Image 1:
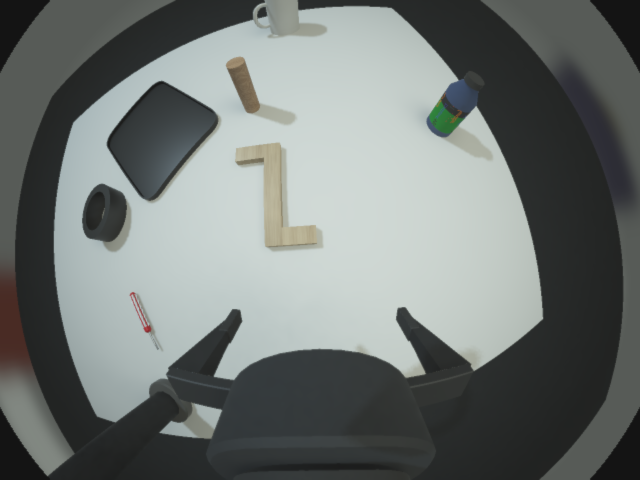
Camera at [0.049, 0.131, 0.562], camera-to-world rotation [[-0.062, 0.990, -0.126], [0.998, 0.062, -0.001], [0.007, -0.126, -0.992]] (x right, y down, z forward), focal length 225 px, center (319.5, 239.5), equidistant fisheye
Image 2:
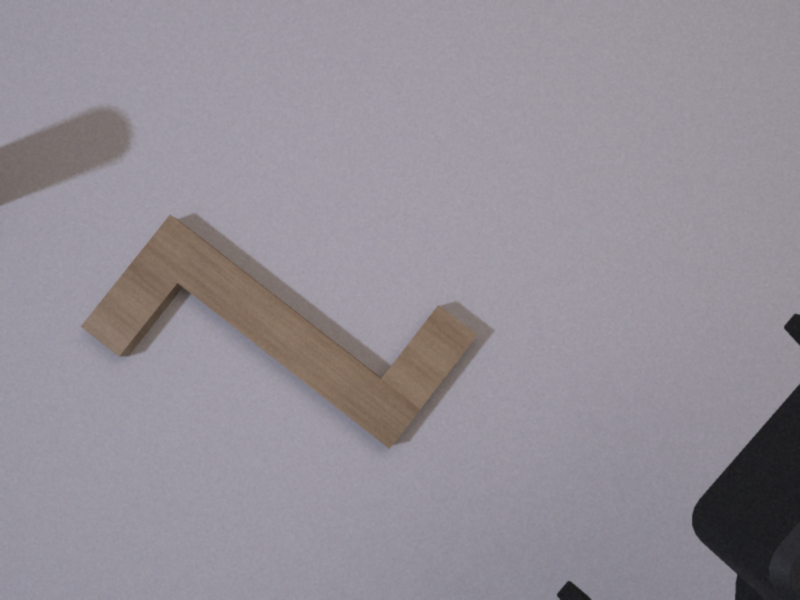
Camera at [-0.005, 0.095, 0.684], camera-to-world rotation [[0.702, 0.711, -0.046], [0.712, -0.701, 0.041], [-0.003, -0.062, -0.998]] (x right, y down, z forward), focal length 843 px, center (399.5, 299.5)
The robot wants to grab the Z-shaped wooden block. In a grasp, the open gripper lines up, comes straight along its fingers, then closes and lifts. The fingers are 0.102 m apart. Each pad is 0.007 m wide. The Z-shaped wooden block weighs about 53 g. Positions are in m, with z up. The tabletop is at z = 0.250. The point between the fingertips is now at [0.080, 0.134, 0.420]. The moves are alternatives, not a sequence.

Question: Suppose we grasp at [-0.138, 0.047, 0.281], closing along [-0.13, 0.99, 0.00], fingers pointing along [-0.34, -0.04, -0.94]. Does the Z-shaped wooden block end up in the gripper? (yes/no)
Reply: no

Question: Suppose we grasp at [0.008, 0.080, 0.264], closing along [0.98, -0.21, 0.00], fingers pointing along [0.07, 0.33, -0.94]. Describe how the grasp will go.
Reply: It slips out of the fingers as they lift.

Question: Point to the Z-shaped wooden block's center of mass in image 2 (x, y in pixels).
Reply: [280, 331]

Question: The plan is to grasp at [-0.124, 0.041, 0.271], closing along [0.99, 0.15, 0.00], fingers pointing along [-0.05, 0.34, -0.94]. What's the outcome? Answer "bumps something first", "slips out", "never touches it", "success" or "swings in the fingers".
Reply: never touches it

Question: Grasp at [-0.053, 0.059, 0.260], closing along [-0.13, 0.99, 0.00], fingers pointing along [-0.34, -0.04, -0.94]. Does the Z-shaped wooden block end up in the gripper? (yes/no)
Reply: yes
